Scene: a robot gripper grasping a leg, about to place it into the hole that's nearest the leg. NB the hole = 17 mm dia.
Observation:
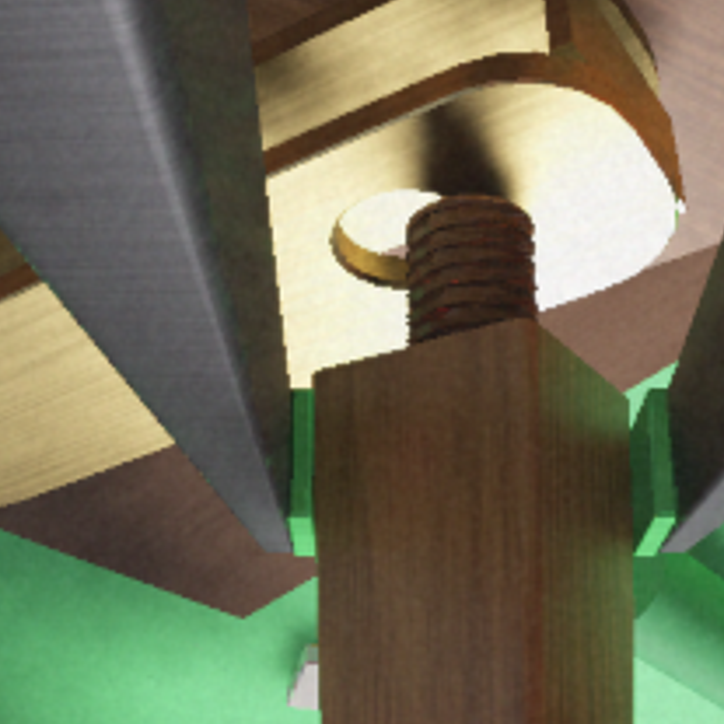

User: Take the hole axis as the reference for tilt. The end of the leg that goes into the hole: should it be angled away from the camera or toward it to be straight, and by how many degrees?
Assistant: Away from the camera, 12°
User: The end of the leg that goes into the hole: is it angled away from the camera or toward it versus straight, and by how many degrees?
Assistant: Toward the camera, 12°
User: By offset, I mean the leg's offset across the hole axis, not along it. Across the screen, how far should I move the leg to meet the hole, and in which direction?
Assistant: 7.9 mm to the left
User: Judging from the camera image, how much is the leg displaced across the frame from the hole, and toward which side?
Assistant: 7.9 mm toward the right
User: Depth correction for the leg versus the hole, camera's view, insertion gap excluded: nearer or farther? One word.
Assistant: farther
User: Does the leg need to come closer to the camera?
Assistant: No.
